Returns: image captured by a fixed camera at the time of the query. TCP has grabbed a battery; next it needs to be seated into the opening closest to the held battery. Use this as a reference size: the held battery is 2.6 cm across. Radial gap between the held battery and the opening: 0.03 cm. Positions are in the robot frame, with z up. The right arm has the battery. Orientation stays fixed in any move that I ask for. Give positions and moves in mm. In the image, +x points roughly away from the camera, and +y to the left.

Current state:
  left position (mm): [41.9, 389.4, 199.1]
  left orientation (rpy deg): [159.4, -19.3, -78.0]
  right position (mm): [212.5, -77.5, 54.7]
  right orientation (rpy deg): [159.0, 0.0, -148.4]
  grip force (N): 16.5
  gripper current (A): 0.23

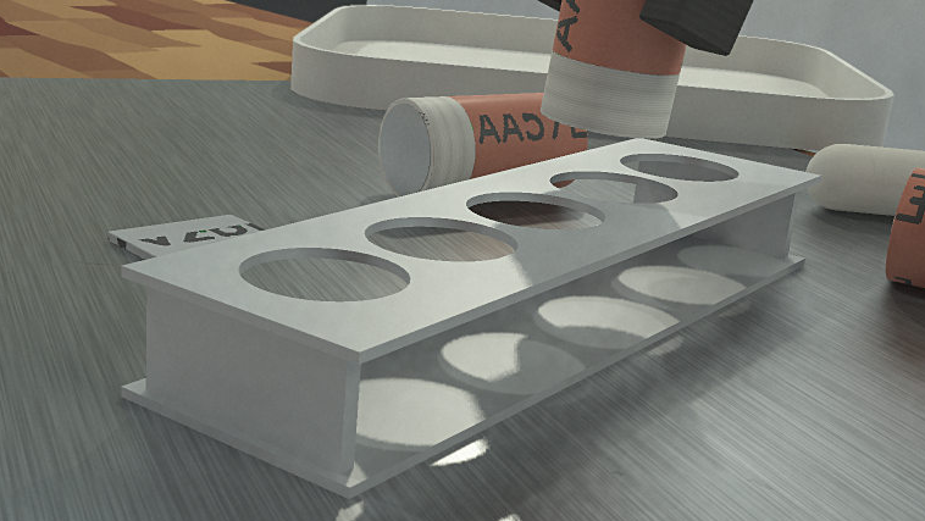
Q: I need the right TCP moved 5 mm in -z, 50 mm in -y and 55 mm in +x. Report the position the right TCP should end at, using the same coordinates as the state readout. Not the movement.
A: [267.5, -127.5, 49.7]
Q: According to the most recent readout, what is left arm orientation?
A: [159.4, -19.3, -78.0]
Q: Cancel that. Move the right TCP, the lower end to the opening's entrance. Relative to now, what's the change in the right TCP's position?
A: [-1.1, -3.8, -12.6]
